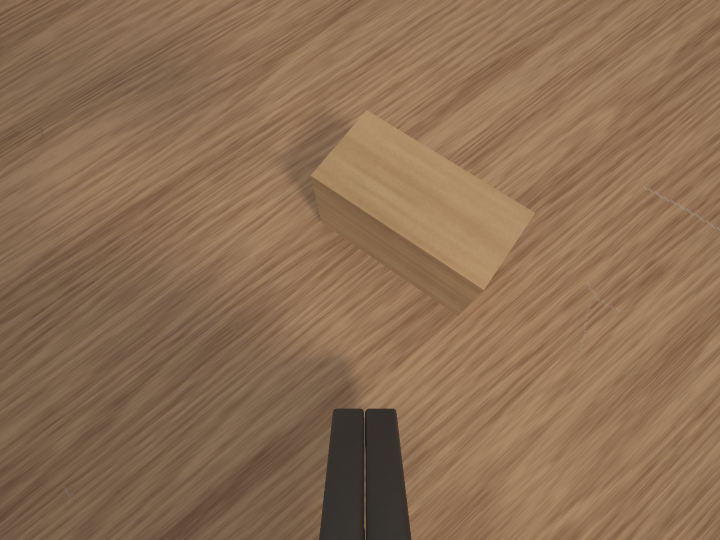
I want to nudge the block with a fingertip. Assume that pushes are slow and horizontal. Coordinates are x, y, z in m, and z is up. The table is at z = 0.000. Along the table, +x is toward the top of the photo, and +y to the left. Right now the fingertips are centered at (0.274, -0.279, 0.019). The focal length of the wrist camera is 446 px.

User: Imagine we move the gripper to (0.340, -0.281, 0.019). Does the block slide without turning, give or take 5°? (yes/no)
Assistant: no

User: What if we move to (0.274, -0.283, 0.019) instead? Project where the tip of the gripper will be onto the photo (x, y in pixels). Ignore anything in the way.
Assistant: (382, 446)
